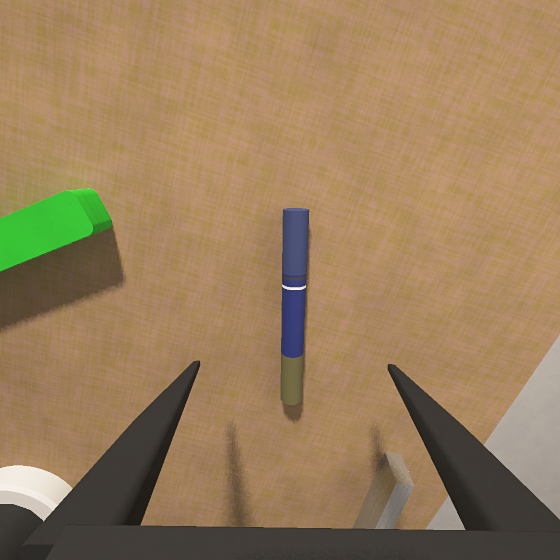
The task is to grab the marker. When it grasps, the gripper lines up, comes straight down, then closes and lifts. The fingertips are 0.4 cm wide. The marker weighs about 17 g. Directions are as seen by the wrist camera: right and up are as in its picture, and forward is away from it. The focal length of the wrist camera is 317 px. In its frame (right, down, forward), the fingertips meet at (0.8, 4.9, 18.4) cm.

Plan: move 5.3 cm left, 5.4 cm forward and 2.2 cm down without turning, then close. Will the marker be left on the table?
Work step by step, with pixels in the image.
Open fingertips: (148, 373) and (293, 375)
Their height above the table: 0.3 cm
Way in: a finger hits the marker at (293, 387).
Answer: Yes

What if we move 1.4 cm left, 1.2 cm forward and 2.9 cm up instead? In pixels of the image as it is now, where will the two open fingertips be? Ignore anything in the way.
(183, 310) and (358, 314)

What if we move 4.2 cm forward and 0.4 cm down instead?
(215, 353) and (367, 356)

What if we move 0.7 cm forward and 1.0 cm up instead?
(203, 343) and (383, 346)
